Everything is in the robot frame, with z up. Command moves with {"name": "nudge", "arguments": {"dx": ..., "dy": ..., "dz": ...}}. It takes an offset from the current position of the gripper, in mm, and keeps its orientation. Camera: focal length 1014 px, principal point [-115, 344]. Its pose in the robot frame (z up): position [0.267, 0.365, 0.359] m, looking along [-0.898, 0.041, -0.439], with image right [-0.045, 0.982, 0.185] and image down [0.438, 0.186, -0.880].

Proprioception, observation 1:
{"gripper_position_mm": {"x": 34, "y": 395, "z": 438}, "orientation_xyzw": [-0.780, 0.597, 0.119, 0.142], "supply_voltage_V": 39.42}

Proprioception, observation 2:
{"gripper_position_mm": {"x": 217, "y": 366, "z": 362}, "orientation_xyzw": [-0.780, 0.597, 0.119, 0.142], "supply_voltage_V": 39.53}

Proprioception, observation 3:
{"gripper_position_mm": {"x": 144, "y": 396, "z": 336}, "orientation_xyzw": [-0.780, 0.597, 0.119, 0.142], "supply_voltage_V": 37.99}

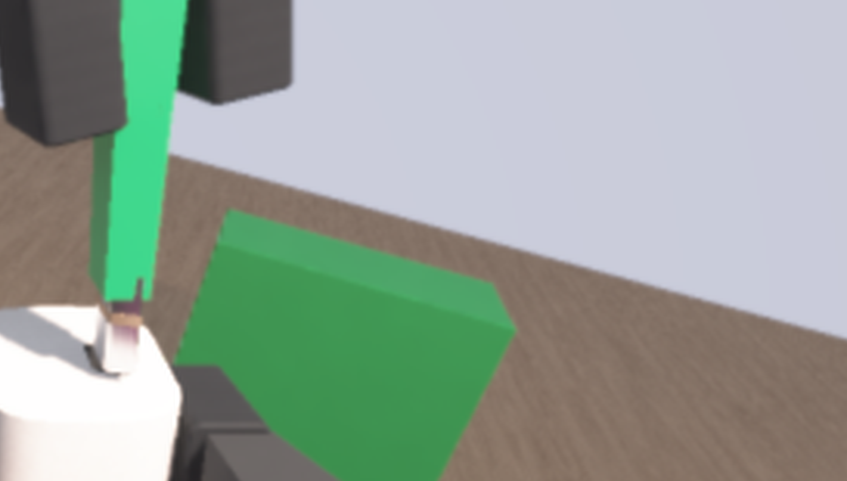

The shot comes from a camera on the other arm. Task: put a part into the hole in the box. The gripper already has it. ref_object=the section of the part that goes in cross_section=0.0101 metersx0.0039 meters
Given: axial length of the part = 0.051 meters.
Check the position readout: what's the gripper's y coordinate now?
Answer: 396 mm
